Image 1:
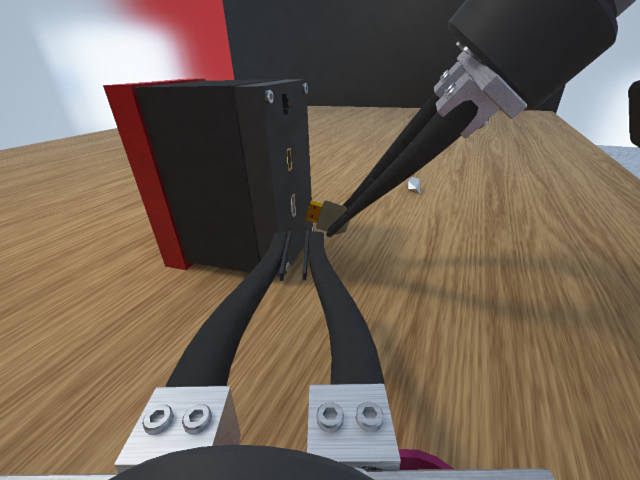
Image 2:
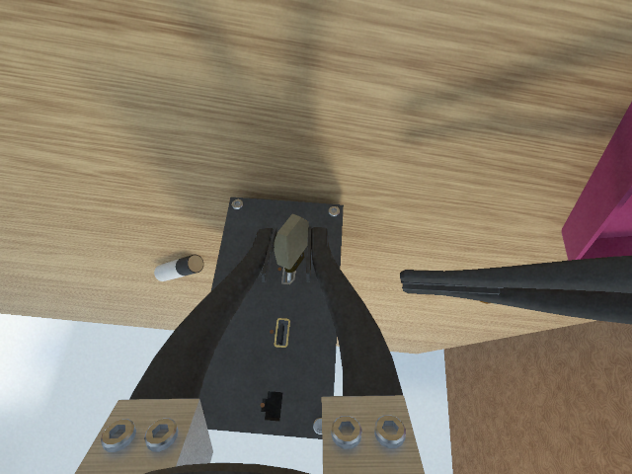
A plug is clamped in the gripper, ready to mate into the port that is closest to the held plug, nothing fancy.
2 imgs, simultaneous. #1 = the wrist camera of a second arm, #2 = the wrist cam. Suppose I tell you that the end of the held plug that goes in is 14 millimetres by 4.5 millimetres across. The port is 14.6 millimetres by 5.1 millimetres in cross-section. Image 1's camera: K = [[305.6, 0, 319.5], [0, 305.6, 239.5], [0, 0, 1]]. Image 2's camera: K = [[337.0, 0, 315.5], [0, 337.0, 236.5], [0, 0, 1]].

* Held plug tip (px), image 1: [308, 210]
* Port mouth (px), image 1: [293, 206]
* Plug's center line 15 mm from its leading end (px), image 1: [328, 216]
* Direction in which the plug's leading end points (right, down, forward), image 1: [-0.95, -0.31, 0.06]
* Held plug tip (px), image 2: [296, 263]
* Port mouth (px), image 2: [289, 270]
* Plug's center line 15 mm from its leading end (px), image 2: [293, 245]
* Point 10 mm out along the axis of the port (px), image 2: [288, 264]
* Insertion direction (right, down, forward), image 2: [-0.01, 0.41, 0.91]
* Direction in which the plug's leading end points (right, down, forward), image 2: [0.05, 0.64, 0.77]
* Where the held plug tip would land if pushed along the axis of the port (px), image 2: [297, 270]
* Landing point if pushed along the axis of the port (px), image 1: [290, 208]
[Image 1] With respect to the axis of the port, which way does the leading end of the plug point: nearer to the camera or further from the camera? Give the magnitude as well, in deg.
11.0° nearer
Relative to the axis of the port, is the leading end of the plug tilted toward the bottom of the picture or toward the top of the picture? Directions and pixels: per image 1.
Up
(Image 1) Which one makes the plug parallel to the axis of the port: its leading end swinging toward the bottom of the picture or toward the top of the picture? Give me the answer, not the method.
Down
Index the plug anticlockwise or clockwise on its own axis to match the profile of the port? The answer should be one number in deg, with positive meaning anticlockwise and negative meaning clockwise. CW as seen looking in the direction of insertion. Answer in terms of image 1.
+24.3
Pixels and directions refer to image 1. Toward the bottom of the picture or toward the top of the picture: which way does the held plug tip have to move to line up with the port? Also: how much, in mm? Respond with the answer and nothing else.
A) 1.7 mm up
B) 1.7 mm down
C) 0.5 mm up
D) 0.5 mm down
A
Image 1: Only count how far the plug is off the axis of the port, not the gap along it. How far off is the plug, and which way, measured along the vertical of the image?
1.7 mm toward the bottom
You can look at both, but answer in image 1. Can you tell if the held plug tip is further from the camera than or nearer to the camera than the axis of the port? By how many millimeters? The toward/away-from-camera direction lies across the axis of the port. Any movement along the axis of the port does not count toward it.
3.9 mm nearer
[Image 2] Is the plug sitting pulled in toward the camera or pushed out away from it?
Pulled in toward the camera, 1.3 mm.
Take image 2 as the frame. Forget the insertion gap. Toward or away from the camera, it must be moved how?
Away from the camera
